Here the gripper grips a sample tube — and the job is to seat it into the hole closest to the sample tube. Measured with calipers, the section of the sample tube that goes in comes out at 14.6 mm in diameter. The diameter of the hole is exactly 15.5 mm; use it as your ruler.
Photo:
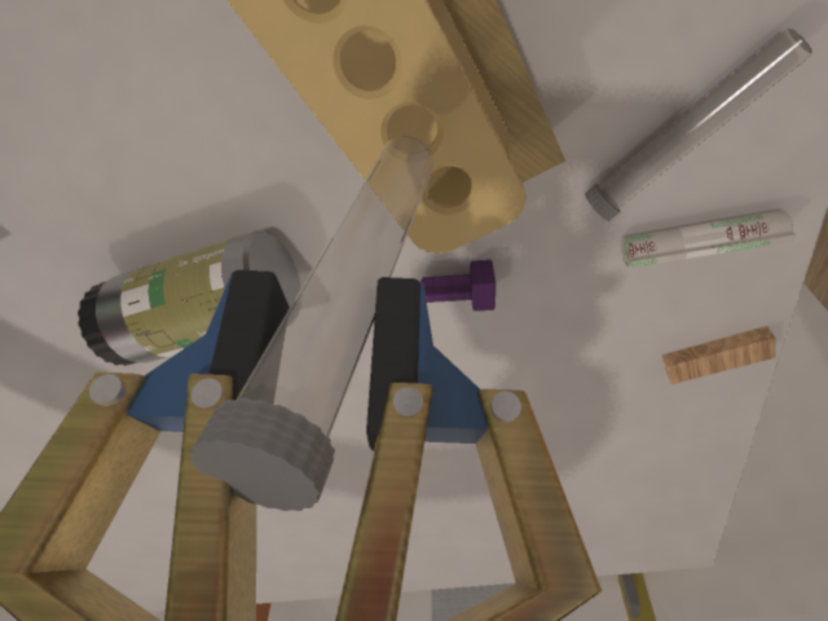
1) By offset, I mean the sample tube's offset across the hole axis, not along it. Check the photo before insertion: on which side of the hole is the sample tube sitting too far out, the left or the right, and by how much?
The left, 1 mm

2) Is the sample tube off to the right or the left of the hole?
It's off to the left.

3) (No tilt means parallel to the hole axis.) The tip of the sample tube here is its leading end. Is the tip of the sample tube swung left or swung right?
It's swung right.

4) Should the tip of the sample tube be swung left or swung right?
It should be swung left.
